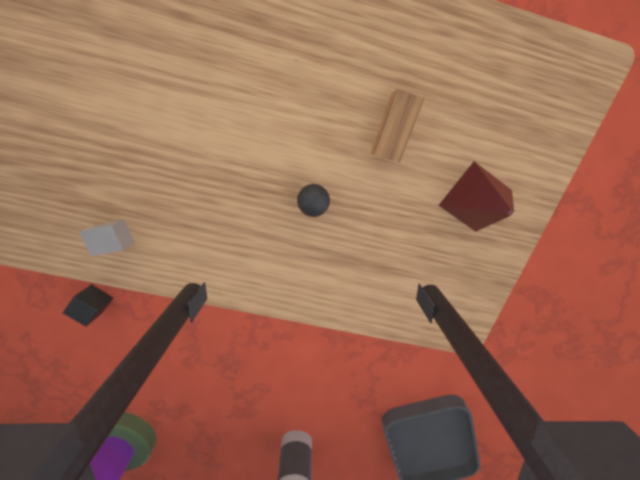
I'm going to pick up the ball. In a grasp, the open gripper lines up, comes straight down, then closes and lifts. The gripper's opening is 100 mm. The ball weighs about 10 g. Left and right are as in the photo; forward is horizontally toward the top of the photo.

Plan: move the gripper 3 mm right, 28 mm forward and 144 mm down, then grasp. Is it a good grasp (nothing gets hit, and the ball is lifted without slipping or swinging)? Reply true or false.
false
